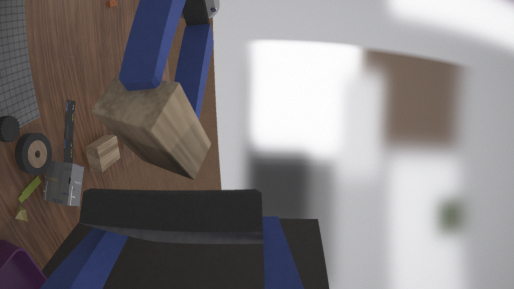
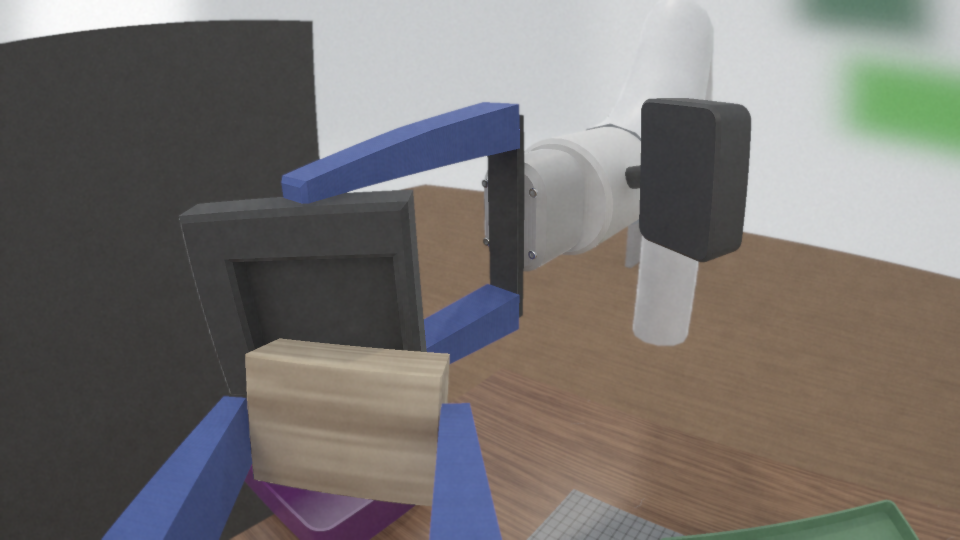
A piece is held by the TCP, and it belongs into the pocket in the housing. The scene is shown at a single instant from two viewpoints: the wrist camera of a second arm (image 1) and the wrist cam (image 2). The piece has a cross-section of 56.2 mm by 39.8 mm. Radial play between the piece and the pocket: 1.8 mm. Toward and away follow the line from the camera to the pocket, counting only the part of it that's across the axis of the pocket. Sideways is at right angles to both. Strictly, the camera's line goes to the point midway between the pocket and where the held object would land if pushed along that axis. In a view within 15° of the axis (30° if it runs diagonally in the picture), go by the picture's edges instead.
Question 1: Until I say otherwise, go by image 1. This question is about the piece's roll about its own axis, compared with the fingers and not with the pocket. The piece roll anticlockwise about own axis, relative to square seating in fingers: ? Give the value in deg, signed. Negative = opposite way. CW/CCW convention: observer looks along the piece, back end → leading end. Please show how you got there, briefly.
Across its leading end, its midline runs from (120, 140) to (175, 160)
Square in the fingers, that would run from (118, 138) to (176, 161)
So it's rolled about 5° clockwise
Answer: -5

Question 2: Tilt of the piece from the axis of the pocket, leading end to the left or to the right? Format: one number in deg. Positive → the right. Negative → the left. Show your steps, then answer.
Leading end at (145, 149)
20 mm back along its center line: (163, 117)
If it were straight, that would be at (150, 116)
The difference has a component of 12.4 px to the right
At about 1.79 px/mm, that's 12.4 / 1.79 = 6.9 mm
Its back end leans asin(6.9 / 20) = 20° that way, so its leading end points to the left
Answer: -20

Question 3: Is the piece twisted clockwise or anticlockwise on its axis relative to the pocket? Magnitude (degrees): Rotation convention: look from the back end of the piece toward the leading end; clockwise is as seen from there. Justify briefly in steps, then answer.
Across its leading end, its midline runs from (120, 140) to (175, 160)
Matched to the pocket, that would run from (118, 138) to (176, 161)
So it's rolled about 5° clockwise
Answer: clockwise, 5 deg

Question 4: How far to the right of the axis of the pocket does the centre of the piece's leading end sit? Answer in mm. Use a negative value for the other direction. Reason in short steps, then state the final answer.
Leading end at (145, 149), pocket at (185, 206)
Gap along the axis ≈ 25.7 mm
Pushed straight in, it lands at (139, 198)
Its miss has a component of 47.1 px to the left
Scale that way ≈ 1.95 px/mm
Offset = 47.1 / 1.95 = 24.2 mm
Answer: -24.2

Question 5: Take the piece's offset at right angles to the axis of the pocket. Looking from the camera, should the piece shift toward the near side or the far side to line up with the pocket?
Far side

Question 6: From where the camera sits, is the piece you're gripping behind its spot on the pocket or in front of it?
In front
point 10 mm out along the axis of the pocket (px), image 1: (186, 188)
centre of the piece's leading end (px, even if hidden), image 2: (360, 405)
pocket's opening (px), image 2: (316, 317)
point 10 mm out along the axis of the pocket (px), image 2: (308, 332)
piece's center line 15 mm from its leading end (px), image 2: (347, 421)
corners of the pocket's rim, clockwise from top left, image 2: (230, 264), (391, 259), (404, 367), (257, 365)
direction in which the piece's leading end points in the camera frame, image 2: [0.04, -0.04, 1.00]
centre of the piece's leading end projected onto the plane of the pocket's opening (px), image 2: (374, 360)
